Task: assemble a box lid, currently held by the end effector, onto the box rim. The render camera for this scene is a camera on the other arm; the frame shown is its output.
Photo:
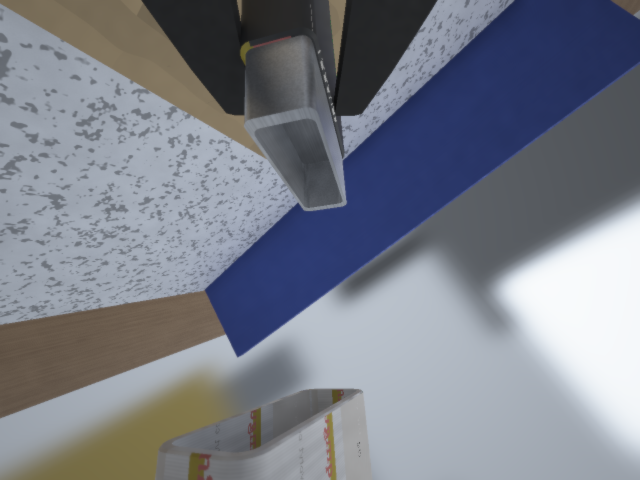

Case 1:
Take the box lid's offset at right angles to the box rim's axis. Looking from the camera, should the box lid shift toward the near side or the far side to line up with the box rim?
Near side
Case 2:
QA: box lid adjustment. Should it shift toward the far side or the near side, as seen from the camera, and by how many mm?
Near side, 3 mm
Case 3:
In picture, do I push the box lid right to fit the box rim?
Yes
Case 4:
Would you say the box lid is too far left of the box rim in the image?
Yes
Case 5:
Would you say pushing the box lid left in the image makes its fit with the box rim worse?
Yes
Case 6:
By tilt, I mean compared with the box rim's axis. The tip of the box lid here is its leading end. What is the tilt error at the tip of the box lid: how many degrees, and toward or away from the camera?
3.0° away from the camera
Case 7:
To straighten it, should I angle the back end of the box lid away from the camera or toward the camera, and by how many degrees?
Away from the camera, 3.0 degrees
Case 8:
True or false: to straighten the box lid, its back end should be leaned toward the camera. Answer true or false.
false
